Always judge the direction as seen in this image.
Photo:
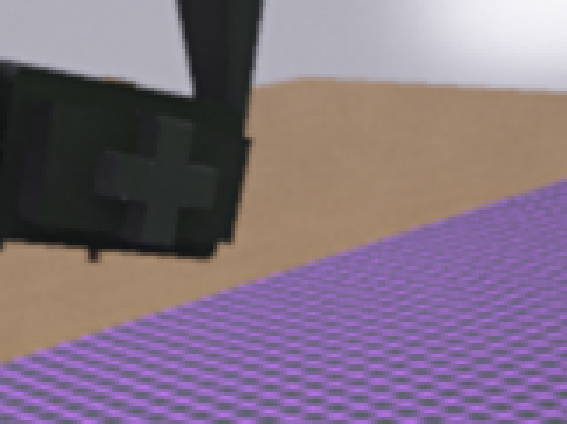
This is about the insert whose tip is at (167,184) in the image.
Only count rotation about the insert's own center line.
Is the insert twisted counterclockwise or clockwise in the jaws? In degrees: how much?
Clockwise, 21°
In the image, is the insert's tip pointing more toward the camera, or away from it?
Toward
